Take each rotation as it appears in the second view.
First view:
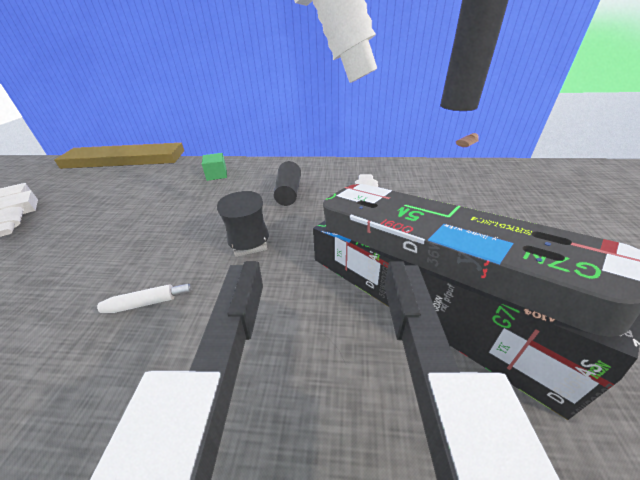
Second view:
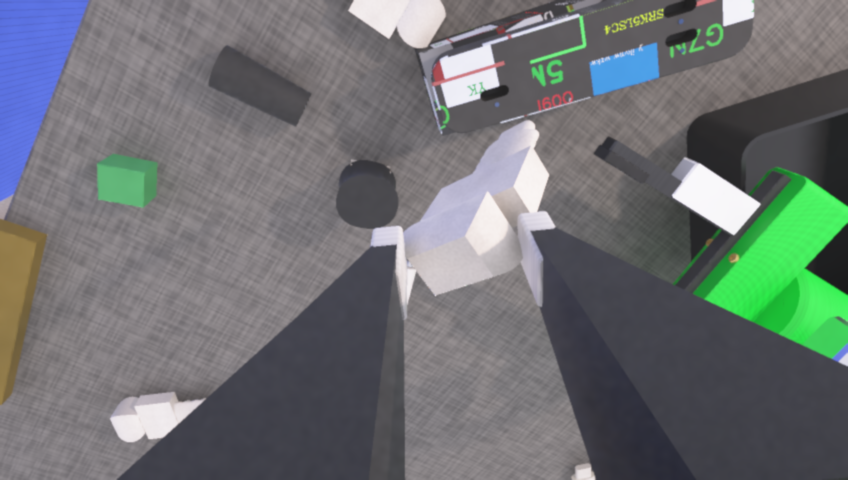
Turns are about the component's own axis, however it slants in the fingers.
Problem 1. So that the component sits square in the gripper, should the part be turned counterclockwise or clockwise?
Clockwise
